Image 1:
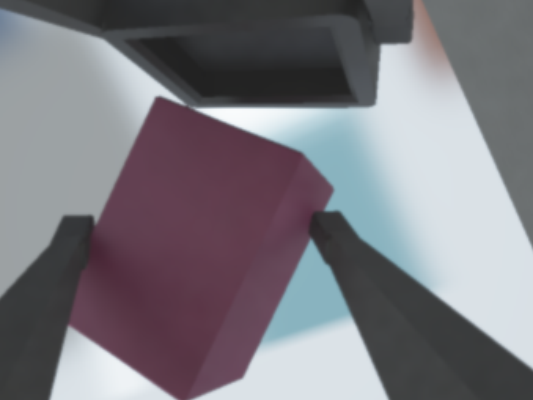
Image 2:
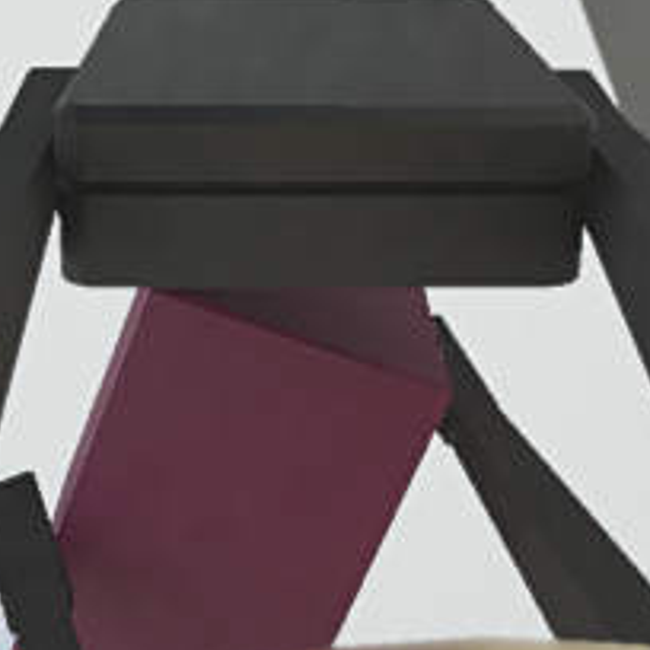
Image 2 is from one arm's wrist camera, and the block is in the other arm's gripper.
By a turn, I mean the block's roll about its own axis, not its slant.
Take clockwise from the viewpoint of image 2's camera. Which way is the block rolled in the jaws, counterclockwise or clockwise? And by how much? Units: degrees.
clockwise, 29 degrees

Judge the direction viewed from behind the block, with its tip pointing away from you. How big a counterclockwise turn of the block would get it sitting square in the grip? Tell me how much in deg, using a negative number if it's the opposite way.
-29

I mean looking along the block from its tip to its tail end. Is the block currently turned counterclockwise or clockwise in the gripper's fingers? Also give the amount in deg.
clockwise, 29 degrees
